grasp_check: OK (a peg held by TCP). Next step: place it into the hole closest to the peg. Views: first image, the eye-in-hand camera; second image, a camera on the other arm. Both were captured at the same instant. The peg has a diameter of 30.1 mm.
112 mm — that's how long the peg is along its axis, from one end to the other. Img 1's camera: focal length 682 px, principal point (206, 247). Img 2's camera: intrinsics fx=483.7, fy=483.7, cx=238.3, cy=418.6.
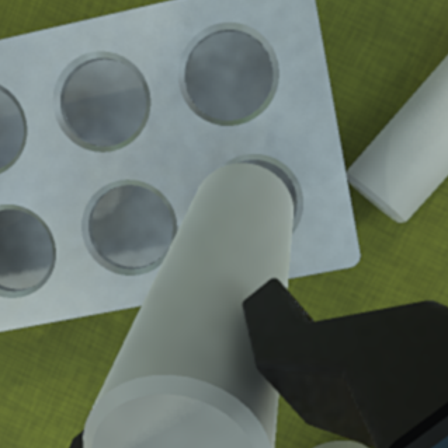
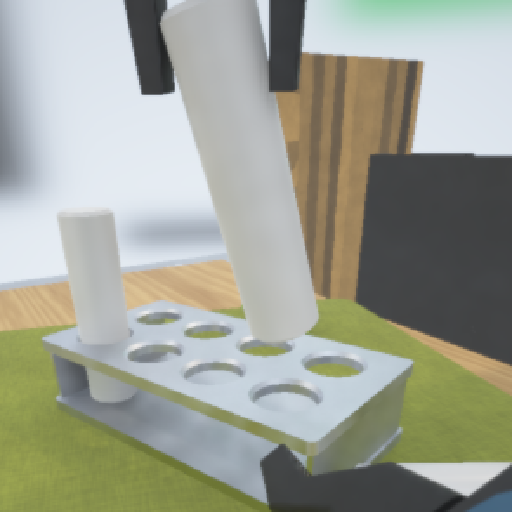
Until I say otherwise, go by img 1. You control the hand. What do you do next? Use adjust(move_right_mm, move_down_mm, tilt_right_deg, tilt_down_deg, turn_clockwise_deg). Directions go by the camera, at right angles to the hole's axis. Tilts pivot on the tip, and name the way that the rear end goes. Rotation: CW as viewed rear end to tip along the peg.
adjust(2.6, 0.9, 4, -16, 0)
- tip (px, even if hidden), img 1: (243, 208)
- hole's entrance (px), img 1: (253, 203)
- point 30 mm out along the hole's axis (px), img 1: (252, 211)
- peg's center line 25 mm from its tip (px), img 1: (234, 241)
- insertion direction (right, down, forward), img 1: [0.08, -0.14, 0.99]
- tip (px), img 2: (284, 327)
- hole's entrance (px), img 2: (285, 394)
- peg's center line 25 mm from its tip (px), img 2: (271, 272)
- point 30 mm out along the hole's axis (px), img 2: (287, 332)
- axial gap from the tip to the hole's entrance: 31.3 mm
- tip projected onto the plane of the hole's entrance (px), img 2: (283, 391)
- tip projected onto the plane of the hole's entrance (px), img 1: (246, 201)
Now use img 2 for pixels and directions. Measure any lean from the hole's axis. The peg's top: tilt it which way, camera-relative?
Away from the camera.
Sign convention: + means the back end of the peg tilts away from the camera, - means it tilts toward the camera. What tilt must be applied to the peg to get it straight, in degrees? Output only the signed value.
+8
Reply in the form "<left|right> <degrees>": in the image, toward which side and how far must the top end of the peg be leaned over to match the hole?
right 14
